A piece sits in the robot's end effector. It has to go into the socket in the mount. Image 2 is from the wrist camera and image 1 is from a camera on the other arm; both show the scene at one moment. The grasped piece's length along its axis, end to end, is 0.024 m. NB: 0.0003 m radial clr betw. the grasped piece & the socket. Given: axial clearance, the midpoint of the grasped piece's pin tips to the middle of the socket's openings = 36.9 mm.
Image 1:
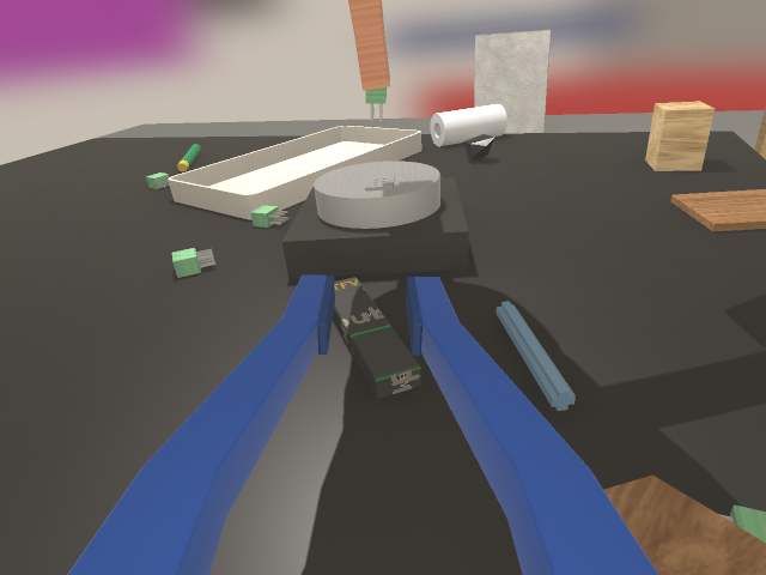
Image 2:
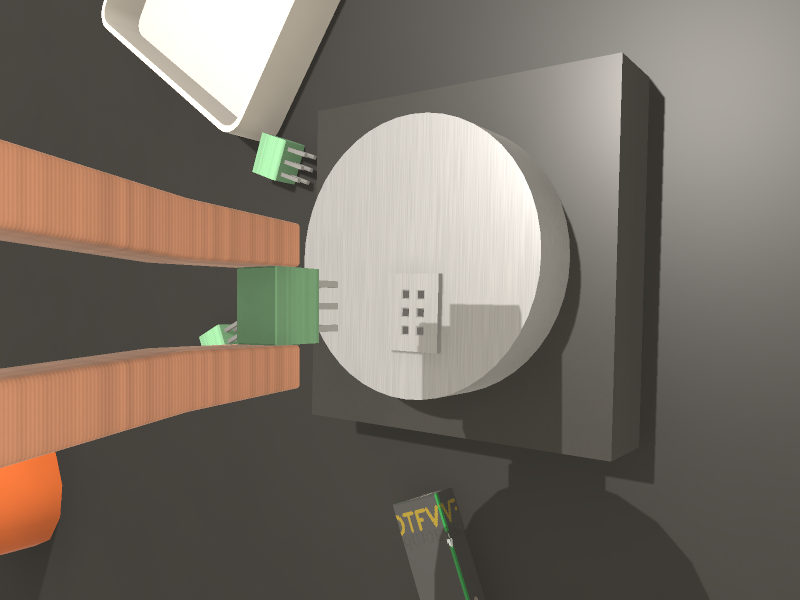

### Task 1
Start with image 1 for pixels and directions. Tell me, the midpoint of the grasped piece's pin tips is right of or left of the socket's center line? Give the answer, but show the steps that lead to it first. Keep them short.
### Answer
Tip at x=376, y=118, socket at x=380, y=181
Gap along the axis ≈ 36.9 mm
Pushed straight in, it lands at x=381, y=180
Its miss has a component of 1.7 px right
Scale that way ≈ 1.62 px/mm
Offset = 1.7 / 1.62 = 1.0 mm
Answer: right

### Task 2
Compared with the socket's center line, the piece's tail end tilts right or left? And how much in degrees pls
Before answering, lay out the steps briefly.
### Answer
Tip at x=376, y=118
10 mm back along its center line: x=376, y=100
If it were straight, that would be at x=375, y=100
The difference has a component of 1.3 px right
At about 1.74 px/mm, that's 1.3 / 1.74 = 0.7 mm
Its tail end leans asin(0.7 / 10) = 4° that way, so its tip points left
Answer: right, 4 degrees

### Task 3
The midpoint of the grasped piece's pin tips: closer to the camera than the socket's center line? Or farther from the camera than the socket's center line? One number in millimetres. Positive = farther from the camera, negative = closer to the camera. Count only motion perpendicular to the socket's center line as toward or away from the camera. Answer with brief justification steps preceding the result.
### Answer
Image 1: tip at x=376, y=118, socket at x=380, y=181
Image 2: tip at x=326, y=306, socket at x=412, y=312
Let g be the gap along the axis, d the offset away from image 1's camera, and s the offset to the right in image 1
s ≈ 1.0 mm
In image 1 it looks 35.8 mm out along the axis: 0.96 g + 0.28 d = 35.8
In image 2 it looks -1.5 mm across the axis (down is positive): -1.0 d - 0.04 s = -1.5
Solving: g = 36.9 mm, d = 1.5 mm
Answer: 1.5

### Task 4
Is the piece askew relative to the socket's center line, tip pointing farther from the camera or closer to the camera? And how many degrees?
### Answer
0 degrees

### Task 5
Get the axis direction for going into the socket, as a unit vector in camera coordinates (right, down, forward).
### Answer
[0.08, 0.88, 0.47]

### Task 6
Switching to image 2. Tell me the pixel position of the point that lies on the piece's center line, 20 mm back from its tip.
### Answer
x=269, y=305

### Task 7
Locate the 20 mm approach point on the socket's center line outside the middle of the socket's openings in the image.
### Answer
x=368, y=312

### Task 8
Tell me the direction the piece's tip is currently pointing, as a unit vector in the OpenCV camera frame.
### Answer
[0.53, 0.00, 0.85]

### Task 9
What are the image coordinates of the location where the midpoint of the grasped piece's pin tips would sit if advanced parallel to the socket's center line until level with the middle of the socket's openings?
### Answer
x=415, y=307
